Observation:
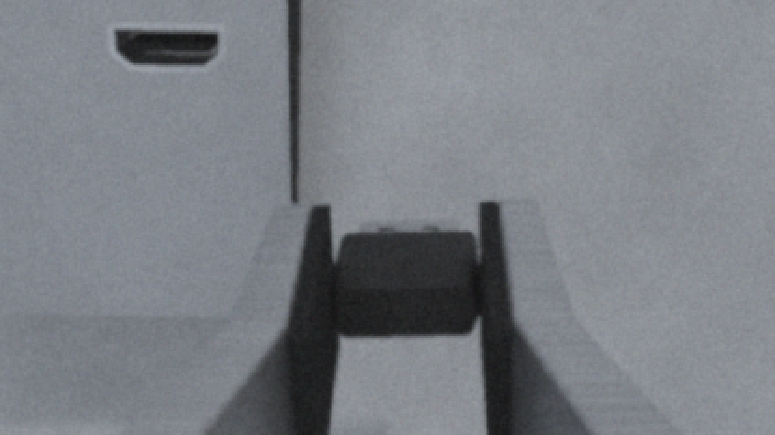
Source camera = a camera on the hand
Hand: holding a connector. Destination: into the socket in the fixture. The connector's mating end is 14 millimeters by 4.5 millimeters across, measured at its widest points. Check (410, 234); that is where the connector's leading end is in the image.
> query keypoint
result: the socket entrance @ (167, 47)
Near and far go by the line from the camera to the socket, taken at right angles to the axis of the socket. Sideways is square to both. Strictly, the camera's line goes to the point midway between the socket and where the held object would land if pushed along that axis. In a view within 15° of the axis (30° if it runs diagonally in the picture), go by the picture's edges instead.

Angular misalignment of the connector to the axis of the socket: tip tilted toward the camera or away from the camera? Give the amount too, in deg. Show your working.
If it were straight, the connector would be seen about 18° from end-on
It's seen about 18° from end-on
Its back end leans 18 - 18 = 0°
Final answer: 0°
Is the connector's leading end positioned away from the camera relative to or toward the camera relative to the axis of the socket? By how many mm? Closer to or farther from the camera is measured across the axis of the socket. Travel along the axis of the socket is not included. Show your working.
Tip at (410, 234), socket at (167, 47)
Gap along the axis ≈ 2.4 mm
Pushed straight in, it lands at (410, 229)
Its miss has a component of 69.4 px away from the camera
Scale that way ≈ 6.75 px/mm
Offset = 69.4 / 6.75 = 10.3 mm
Final answer: Away, 10.3 mm
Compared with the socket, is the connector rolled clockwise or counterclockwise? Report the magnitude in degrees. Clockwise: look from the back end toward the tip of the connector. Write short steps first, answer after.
Across its tip, its midline runs from (361, 236) to (458, 233)
Matched to the socket, that would run from (361, 234) to (458, 235)
So it's rolled about 2° counterclockwise
Final answer: Counterclockwise, 2°
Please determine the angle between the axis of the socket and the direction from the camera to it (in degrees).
15°
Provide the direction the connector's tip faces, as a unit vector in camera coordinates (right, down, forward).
[0.01, -0.34, 0.94]
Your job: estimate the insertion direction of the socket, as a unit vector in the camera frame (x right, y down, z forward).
[0.00, -0.35, 0.94]
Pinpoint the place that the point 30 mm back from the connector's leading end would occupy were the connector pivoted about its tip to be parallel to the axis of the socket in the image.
(406, 311)
